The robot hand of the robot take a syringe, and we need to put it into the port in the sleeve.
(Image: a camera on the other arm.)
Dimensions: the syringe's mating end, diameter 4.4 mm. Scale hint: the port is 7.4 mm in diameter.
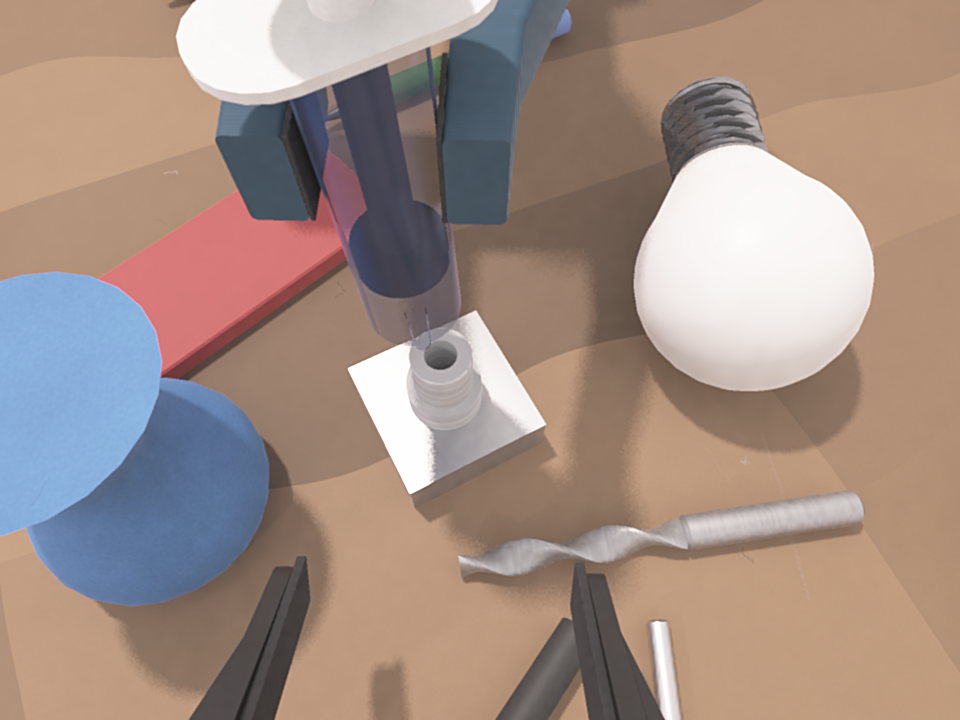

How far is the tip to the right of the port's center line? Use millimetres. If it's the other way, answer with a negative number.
-3.4

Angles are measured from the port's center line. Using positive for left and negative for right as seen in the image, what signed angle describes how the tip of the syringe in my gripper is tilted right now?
-2°

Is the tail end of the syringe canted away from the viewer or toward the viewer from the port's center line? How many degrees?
1° away

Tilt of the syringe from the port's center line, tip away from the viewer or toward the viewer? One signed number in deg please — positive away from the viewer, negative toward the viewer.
-1

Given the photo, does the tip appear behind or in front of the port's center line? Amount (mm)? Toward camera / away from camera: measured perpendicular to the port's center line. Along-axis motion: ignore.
1.4 mm behind
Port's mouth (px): [440, 355]
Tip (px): [422, 343]
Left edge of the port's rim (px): [423, 357]
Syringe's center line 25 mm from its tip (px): [407, 276]
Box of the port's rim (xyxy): [423, 340, 457, 370]
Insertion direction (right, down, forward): [0.00, 0.45, 0.89]
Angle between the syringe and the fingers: 89°
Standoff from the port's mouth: 3.9 mm
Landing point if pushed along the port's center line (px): [424, 351]
